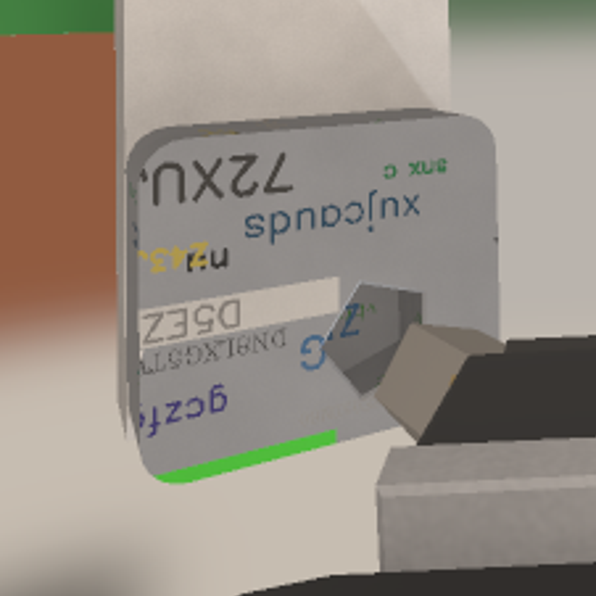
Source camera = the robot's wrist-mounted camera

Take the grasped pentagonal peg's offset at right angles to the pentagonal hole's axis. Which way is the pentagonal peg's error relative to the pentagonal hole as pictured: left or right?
Left
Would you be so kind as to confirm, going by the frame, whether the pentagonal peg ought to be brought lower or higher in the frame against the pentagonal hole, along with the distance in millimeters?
Lower, 5 mm
